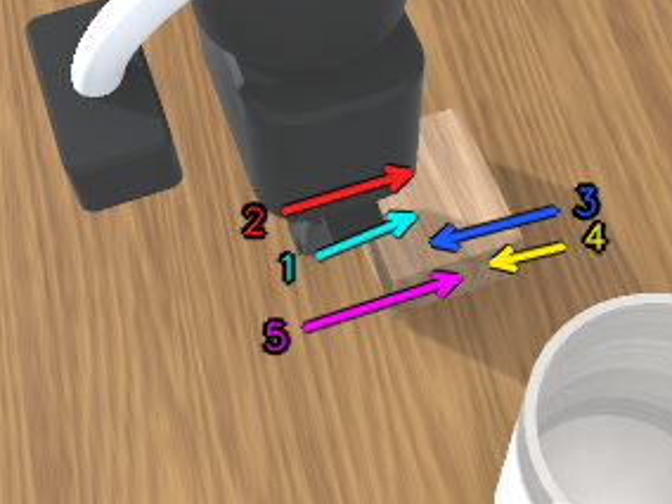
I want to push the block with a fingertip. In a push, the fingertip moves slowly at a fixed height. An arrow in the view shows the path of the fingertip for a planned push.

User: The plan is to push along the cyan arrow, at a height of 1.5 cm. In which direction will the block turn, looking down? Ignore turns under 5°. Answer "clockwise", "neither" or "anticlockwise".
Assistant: neither
